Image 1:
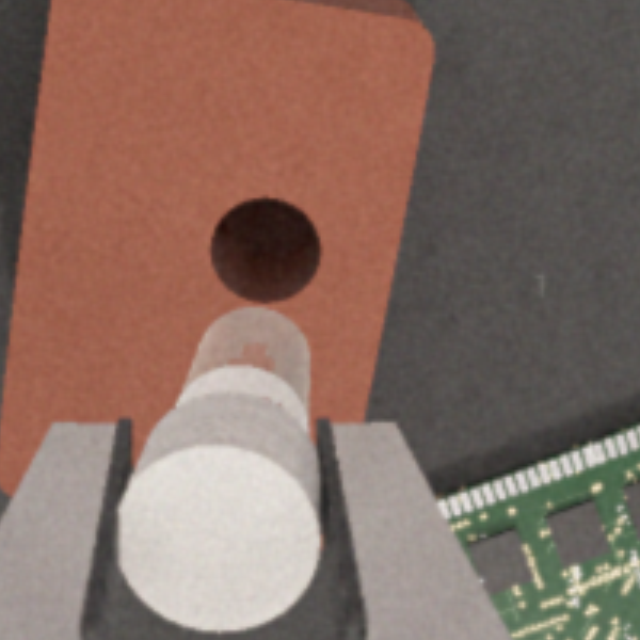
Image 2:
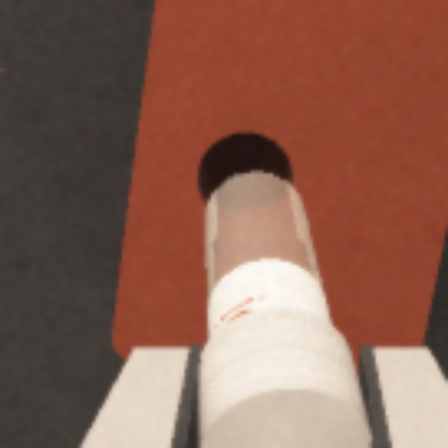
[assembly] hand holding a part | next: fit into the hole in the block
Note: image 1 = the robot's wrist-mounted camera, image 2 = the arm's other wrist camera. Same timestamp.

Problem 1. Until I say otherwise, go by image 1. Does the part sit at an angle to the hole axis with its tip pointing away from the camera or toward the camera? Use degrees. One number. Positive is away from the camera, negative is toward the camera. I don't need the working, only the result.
7
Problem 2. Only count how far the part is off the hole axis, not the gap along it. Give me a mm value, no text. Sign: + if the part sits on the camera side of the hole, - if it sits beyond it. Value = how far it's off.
-3.8
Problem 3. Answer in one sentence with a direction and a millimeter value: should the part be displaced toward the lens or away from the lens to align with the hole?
It should be displaced 3.8 mm toward the lens.
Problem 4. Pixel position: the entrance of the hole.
[265, 251]
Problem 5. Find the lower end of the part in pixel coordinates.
[254, 359]
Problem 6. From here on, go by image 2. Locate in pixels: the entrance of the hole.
[245, 178]
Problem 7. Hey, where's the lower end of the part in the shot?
[254, 214]
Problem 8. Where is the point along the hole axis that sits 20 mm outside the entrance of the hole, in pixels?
[250, 216]
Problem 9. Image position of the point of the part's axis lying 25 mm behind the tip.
[266, 305]
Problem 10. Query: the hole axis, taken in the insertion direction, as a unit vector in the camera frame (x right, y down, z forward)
[-0.07, -0.15, 0.99]
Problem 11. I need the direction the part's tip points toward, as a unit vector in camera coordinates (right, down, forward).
[-0.07, -0.27, 0.96]
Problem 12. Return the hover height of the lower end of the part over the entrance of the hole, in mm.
31.1 mm
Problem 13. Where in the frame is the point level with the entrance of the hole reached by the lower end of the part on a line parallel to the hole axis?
[246, 155]
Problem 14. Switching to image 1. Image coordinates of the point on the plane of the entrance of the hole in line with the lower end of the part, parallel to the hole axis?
[264, 277]
